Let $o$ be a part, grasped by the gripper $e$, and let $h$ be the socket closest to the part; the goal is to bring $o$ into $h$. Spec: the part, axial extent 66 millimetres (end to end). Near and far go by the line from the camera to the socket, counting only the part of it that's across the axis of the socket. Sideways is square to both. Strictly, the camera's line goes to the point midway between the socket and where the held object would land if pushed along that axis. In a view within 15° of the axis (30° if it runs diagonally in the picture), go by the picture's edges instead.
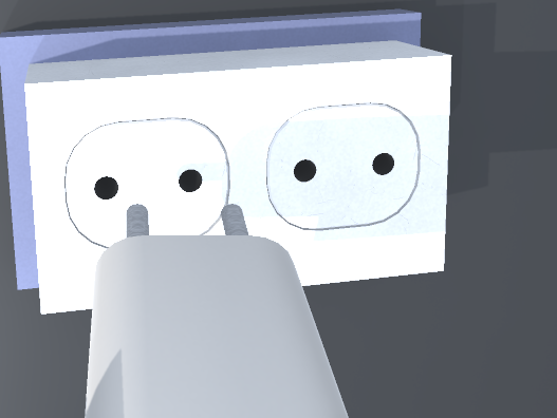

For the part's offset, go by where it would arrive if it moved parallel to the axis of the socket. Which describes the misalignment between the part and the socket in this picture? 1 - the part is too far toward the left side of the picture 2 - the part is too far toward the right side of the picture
2
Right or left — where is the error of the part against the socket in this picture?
Right
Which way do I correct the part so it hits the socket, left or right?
left
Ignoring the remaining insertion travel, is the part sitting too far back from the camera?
Yes.
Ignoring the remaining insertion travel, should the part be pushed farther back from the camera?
No.
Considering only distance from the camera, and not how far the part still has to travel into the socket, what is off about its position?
It is too far from the camera
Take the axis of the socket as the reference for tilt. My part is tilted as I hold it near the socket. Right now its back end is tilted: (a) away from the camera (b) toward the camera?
a
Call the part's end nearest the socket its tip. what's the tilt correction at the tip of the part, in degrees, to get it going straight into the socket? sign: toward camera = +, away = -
-10°
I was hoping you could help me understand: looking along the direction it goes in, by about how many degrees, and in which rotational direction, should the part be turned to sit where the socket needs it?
2° counterclockwise
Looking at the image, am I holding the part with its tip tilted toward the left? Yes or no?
No
